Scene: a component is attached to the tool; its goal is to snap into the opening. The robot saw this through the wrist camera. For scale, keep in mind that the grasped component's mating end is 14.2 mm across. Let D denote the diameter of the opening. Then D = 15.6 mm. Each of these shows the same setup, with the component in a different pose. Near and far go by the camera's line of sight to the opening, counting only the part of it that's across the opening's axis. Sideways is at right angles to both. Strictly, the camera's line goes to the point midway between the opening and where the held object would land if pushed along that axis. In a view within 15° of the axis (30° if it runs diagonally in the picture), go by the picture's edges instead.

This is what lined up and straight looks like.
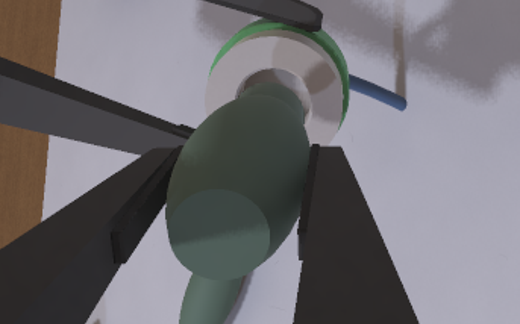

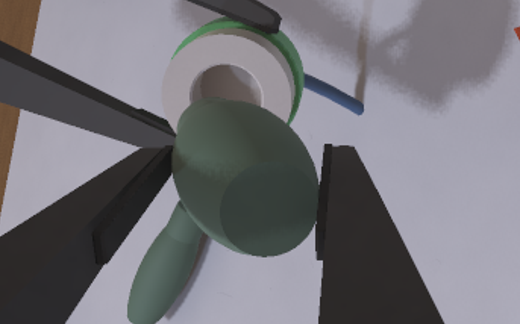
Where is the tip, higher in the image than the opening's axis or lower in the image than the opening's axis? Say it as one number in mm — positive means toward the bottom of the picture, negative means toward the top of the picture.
1.7
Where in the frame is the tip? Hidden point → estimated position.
(213,131)
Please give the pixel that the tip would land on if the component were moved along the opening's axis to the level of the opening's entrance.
(230,105)

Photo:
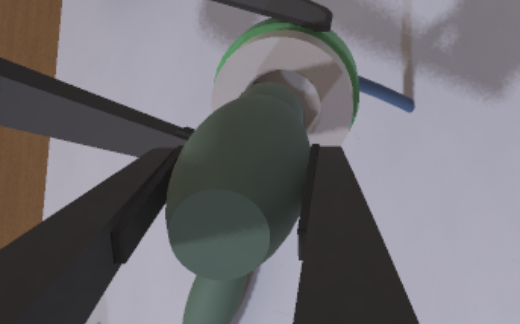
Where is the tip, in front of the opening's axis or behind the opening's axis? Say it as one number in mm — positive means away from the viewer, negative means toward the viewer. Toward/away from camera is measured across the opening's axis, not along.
1.4
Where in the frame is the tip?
(269,115)
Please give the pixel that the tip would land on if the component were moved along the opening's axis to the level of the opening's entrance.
(272,110)

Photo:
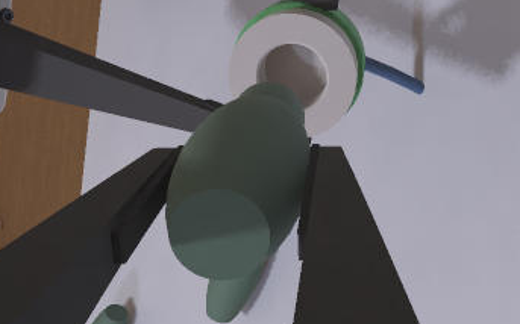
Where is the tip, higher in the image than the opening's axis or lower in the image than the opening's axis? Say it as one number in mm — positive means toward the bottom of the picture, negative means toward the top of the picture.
3.4
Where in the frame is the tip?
(269,115)
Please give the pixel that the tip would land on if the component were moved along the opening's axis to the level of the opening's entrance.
(284,92)

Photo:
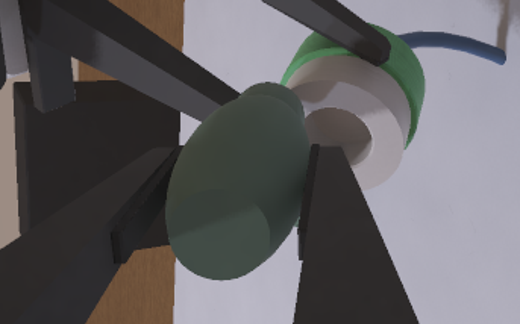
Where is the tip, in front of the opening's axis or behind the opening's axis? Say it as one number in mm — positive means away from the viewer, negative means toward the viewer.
-2.5
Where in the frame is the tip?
(269,115)
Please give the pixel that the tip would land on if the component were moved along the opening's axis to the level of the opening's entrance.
(277,101)

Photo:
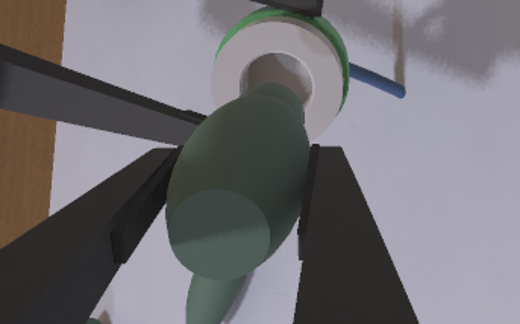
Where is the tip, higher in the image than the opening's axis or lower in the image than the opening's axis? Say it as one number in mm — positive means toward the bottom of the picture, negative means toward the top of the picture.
2.1
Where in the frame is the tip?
(269,115)
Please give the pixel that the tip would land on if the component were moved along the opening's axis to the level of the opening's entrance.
(277,96)

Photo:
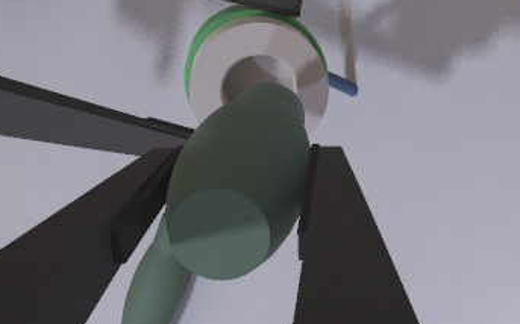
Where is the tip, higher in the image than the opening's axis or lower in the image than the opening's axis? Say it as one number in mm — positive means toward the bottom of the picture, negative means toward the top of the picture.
2.7
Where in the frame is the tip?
(269,115)
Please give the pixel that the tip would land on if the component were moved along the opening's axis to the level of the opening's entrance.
(266,103)

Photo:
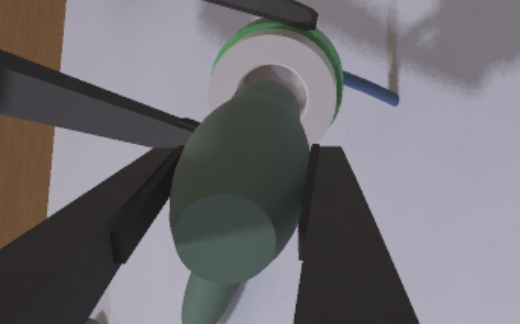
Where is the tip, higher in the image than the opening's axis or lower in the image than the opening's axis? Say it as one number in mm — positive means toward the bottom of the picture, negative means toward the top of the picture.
-1.9
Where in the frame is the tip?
(264,112)
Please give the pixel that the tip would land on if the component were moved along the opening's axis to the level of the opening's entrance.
(275,90)
